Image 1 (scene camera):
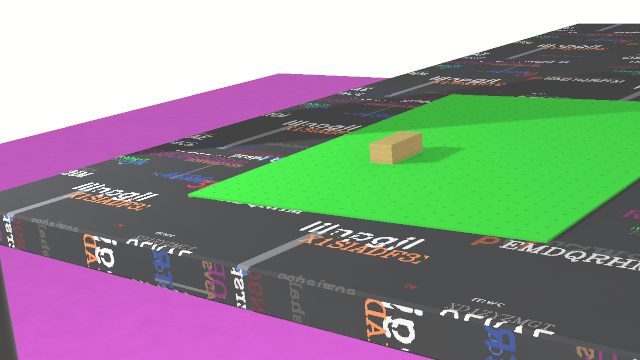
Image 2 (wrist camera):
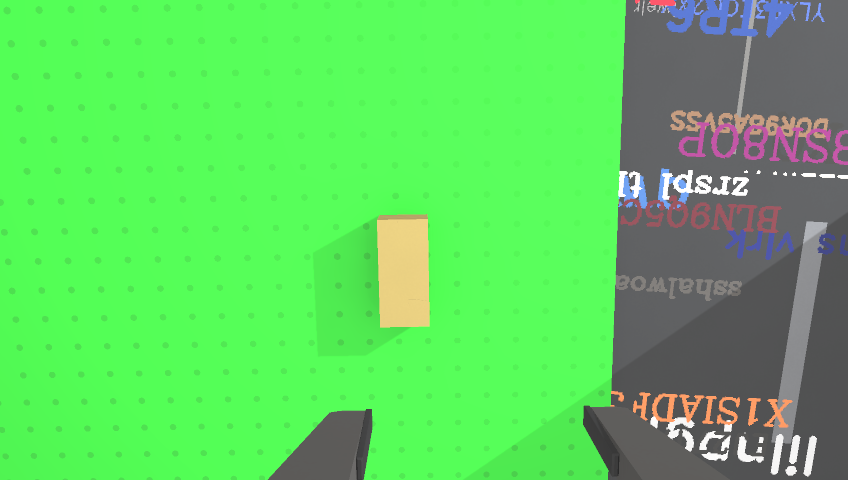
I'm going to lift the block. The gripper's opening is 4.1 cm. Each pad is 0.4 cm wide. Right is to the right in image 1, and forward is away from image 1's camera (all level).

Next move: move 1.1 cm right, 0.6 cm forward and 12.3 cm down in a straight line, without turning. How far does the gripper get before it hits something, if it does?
All the way
